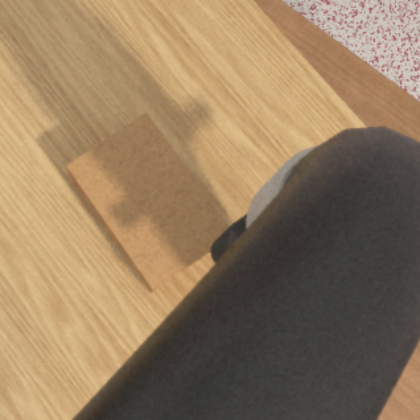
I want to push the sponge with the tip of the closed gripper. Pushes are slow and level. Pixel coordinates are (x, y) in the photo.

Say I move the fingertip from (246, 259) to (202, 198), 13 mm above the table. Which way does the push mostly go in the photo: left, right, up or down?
up

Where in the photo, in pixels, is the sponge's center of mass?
(148, 203)

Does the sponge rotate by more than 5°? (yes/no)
yes
